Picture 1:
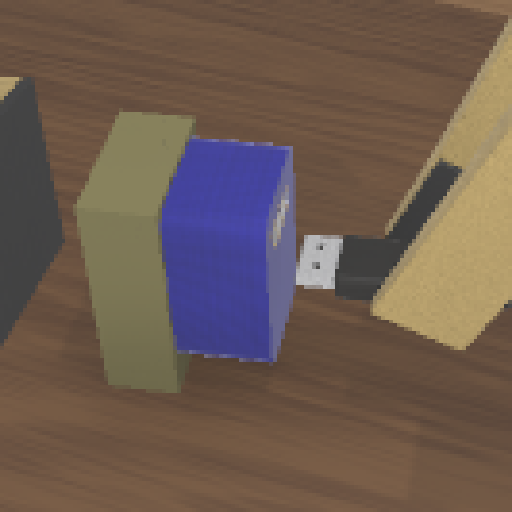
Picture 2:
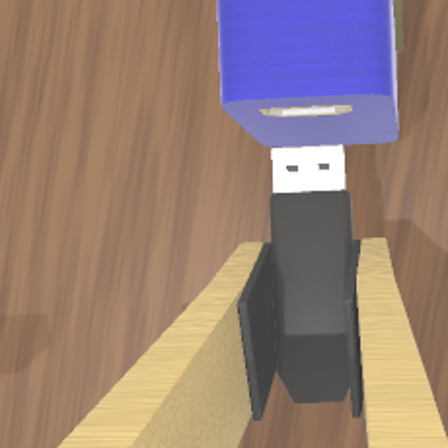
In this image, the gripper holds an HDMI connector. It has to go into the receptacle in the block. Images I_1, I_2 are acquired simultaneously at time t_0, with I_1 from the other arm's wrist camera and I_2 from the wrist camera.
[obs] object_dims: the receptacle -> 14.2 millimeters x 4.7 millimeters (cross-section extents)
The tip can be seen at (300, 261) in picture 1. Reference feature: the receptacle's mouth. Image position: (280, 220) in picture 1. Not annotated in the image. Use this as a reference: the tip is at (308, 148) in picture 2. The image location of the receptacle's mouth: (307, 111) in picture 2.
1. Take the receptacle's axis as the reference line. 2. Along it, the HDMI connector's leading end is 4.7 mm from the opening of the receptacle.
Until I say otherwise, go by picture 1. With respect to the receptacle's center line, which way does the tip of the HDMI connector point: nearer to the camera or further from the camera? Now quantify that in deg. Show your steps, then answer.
If it were straight, the HDMI connector would be seen about 81° from end-on
It's seen about 82° from end-on
Its rear end leans 82 - 81 = 1° further from the camera, so its tip points nearer to the camera
Final answer: 1 degree nearer
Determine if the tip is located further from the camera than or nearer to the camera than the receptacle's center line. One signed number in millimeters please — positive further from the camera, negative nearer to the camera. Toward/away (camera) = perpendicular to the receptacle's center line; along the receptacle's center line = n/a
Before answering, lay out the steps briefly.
Picture 1: tip at (300, 261), receptacle at (280, 220)
Picture 2: tip at (308, 148), receptacle at (307, 111)
Let g be the gap along the axis, d the offset away from picture 1's camera, and s the offset downward in picture 1
s ≈ 9.0 mm
In picture 1 it looks 5.8 mm out along the axis: 0.99 g + 0.17 d = 5.8
In picture 2 it looks 0.0 mm across the axis (right is positive): 0.8 d - 0.6 s = 0.0
Solving: g = 4.7 mm, d = 6.7 mm
Final answer: 6.7
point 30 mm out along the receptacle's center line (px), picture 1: (411, 234)
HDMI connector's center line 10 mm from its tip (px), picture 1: (343, 266)
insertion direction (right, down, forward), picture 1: [-0.99, -0.10, 0.07]
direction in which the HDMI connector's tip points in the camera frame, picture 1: [-0.99, -0.10, 0.06]
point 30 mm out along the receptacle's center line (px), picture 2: (313, 274)
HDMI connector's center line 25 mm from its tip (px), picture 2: (314, 274)
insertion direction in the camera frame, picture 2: [-0.03, -1.00, -0.03]
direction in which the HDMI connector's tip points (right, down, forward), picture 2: [-0.04, -1.00, -0.03]
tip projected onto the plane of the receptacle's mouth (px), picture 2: (307, 124)
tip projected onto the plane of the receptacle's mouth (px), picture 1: (280, 259)
